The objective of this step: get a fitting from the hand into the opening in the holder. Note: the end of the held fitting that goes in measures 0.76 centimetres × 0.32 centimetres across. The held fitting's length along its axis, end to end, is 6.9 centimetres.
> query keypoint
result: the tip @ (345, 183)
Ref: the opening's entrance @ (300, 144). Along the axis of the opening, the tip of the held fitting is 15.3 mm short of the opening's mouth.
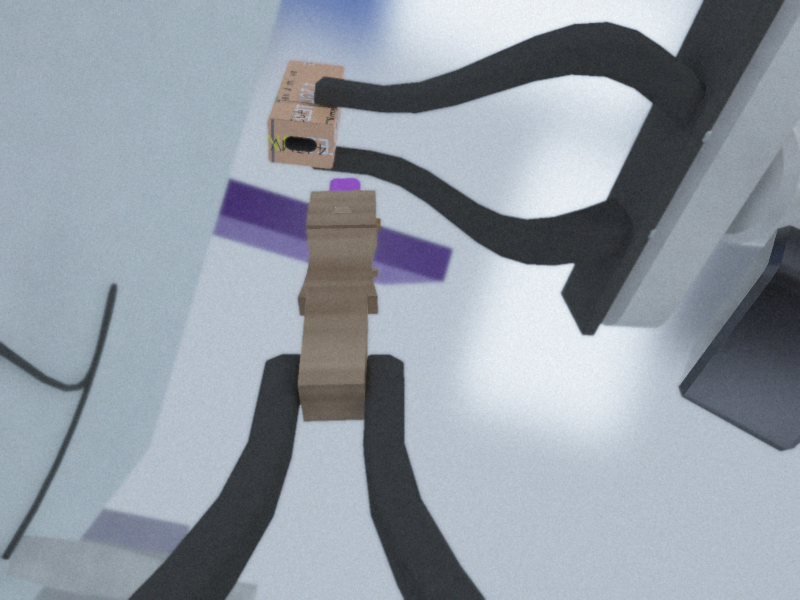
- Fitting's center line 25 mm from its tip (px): (341, 243)
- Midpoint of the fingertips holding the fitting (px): (336, 362)
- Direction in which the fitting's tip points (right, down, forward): [-0.04, -0.65, 0.76]
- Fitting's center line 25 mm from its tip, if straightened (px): (337, 244)
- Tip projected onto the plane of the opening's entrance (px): (349, 152)
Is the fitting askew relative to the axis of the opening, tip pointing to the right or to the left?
Left
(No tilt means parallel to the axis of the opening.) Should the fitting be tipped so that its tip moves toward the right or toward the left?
Its tip should move toward the right.
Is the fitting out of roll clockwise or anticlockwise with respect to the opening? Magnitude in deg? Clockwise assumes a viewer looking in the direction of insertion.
6° anticlockwise
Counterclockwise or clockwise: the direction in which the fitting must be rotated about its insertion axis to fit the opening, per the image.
clockwise
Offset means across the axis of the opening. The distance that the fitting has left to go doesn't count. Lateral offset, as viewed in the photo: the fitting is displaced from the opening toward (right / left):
Right
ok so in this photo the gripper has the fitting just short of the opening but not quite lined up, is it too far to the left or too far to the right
too far to the right
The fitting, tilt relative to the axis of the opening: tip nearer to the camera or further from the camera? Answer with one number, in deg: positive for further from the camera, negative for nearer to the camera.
1
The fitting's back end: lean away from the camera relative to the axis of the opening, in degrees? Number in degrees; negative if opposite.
-1
